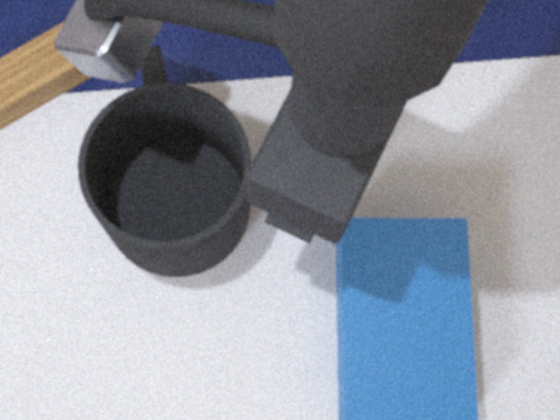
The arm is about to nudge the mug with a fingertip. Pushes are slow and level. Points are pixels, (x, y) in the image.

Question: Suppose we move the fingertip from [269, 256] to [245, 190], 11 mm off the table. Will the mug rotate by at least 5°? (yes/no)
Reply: yes
